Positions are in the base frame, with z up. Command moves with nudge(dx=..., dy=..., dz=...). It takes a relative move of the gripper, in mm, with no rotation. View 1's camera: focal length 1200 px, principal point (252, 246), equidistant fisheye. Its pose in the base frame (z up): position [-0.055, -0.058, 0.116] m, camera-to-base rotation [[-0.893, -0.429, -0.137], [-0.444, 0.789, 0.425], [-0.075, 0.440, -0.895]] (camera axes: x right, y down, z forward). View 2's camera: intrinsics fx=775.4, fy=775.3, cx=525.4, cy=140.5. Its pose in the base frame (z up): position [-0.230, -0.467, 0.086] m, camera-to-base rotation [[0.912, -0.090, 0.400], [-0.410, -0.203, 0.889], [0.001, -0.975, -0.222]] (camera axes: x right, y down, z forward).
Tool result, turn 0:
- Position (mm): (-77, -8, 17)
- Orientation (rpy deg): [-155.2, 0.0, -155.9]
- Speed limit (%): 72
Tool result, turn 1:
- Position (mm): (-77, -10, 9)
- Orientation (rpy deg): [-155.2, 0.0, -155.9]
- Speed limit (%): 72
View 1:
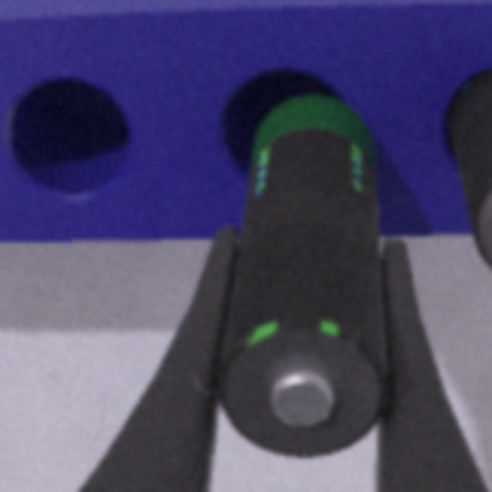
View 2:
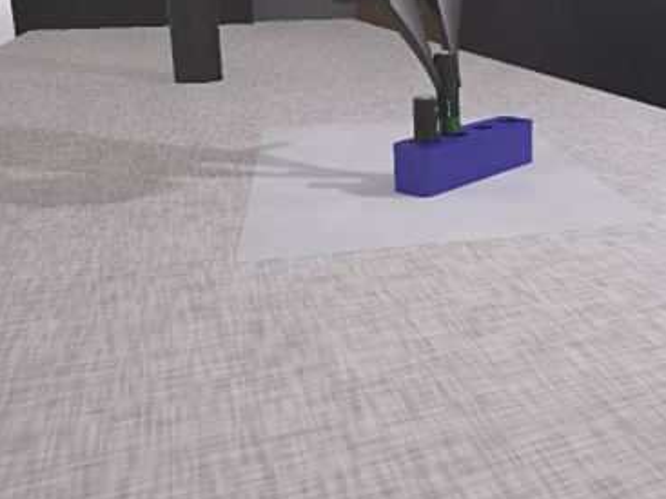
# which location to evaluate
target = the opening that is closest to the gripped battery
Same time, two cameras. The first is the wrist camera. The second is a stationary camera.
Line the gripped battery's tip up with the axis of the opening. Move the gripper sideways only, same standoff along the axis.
nudge(dx=4, dy=0, dz=0)
